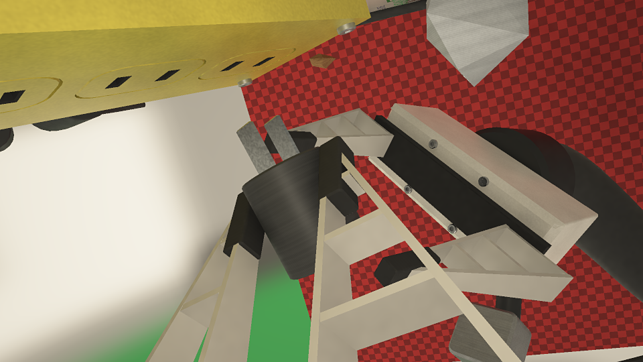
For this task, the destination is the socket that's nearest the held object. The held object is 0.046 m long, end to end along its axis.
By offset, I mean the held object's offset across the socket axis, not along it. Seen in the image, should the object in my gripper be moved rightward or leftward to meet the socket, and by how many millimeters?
Rightward, 3 mm

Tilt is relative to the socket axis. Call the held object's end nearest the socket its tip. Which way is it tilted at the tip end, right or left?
left

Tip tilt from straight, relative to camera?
9° away from the camera.

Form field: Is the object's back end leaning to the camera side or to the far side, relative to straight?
The back end leans 9° to the camera side.

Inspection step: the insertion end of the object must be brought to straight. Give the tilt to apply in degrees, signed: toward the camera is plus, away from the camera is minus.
9°

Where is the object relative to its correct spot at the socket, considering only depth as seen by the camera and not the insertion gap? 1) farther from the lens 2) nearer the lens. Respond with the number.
2

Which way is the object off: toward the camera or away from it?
Toward the camera, 2 mm.

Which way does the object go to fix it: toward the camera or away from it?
Away from the camera, 2 mm.
